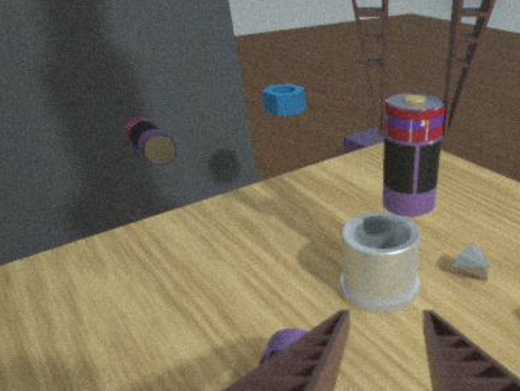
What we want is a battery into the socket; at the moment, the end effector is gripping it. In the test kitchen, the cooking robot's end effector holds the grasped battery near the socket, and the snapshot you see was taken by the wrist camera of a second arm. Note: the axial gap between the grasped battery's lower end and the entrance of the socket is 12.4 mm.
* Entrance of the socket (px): x=380, y=231
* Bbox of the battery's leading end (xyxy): [382, 191, 434, 217]
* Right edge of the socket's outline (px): x=408, y=232
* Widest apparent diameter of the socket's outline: 56 px
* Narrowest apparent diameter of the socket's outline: 30 px
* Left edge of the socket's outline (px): x=353, y=230
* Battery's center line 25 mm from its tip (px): x=411, y=156
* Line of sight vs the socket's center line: 58 degrees
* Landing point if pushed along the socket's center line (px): x=407, y=225
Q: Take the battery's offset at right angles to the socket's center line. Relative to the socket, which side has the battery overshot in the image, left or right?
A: Right
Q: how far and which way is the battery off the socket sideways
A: 13.4 mm right
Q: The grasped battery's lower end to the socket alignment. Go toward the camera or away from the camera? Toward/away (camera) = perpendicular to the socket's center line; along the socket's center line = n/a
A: Toward
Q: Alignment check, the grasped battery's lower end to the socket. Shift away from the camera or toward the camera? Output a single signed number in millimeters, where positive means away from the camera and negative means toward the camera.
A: -6.8
